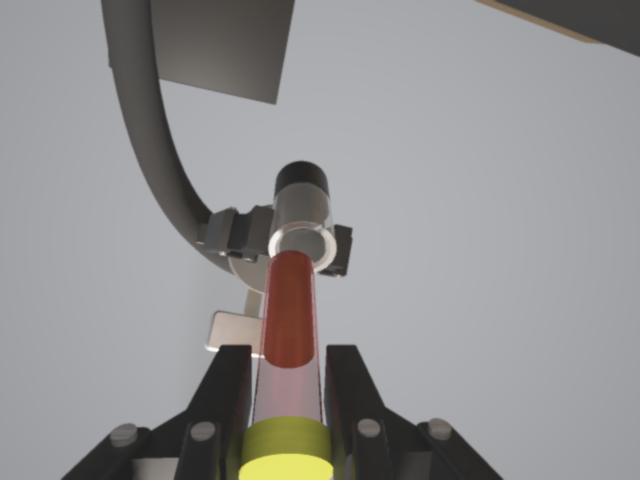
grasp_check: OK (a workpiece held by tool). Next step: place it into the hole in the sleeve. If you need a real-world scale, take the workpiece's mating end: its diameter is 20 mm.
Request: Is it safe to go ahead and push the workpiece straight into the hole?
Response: No. Move the workpiece 5.3 mm right and 2.7 mm farther from the camera. Then guide it straight in.

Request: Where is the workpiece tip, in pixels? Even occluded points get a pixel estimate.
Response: (290, 266)

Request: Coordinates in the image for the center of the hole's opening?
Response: (302, 249)

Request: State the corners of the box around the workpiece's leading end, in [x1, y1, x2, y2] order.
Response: [270, 250, 311, 281]

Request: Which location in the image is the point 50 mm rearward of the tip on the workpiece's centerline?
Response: (288, 370)

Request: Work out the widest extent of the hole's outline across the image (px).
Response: 48 px

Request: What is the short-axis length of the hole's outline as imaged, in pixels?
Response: 37 px

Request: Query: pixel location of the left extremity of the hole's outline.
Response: (278, 249)

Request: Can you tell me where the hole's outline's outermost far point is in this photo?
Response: (302, 268)

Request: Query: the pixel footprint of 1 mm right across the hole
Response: 2.1

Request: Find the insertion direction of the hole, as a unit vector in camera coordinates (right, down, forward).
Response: [-0.05, -0.61, 0.79]

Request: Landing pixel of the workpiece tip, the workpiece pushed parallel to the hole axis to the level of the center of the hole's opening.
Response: (291, 245)

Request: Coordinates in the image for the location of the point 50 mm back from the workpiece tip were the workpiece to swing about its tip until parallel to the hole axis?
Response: (288, 370)
